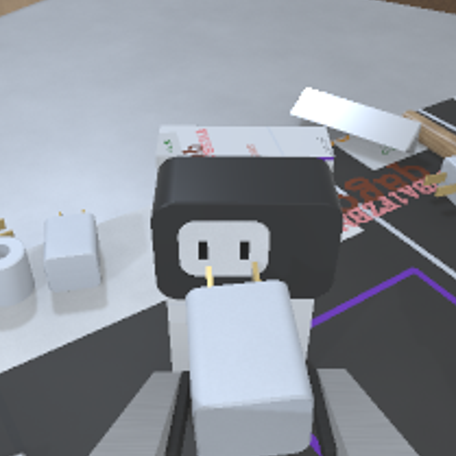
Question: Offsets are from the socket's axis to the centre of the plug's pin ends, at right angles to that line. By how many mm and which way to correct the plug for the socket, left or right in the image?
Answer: 2 mm left
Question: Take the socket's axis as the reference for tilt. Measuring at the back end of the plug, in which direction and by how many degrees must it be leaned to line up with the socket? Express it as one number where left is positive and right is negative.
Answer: +5°
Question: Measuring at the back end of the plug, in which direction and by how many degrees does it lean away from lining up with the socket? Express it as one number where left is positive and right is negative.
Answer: -5°
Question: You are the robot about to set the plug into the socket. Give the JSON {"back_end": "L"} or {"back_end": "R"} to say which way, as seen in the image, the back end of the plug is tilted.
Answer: {"back_end": "R"}
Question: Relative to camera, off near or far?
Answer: Near
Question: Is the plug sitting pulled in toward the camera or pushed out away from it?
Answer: Pulled in toward the camera, 6 mm.
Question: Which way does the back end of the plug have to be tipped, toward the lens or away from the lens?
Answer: Toward the lens
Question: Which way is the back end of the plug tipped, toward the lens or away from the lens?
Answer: Away from the lens
